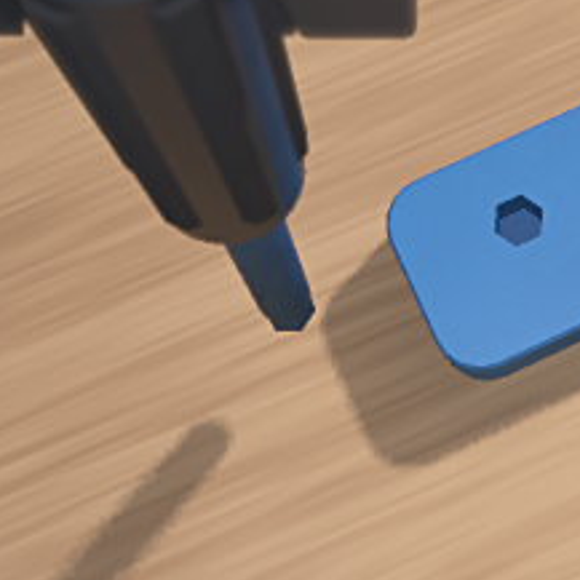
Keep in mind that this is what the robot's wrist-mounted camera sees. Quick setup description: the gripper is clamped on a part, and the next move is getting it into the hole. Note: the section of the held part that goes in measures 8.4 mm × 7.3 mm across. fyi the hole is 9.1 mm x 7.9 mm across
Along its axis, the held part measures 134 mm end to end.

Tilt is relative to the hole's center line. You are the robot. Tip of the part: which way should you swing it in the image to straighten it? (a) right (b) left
a

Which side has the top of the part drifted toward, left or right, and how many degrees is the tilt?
Right, 7°

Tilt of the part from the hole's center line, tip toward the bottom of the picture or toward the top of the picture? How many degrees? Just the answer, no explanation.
3° down

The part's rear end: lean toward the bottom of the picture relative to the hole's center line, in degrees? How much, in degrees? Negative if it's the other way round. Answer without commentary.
-3

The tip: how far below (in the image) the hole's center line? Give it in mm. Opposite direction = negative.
16

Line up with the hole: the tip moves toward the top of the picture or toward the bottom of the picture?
up

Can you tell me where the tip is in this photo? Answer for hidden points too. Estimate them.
(289, 310)

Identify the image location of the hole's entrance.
(518, 220)

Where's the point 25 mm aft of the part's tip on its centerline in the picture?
(272, 272)

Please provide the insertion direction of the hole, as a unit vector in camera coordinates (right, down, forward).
[-0.01, 0.19, 0.98]

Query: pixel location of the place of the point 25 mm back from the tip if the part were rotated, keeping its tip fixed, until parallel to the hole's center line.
(251, 281)

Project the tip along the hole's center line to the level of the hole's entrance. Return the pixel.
(295, 314)
